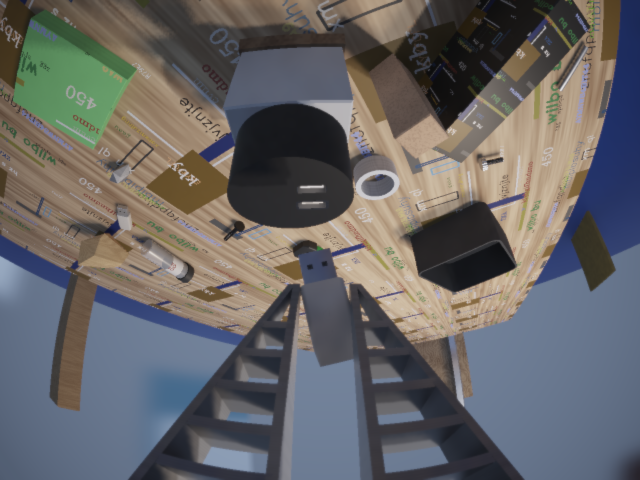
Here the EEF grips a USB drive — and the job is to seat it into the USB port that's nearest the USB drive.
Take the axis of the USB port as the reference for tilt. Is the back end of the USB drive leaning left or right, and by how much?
Right, 10°

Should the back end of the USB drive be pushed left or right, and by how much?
Left, 10°
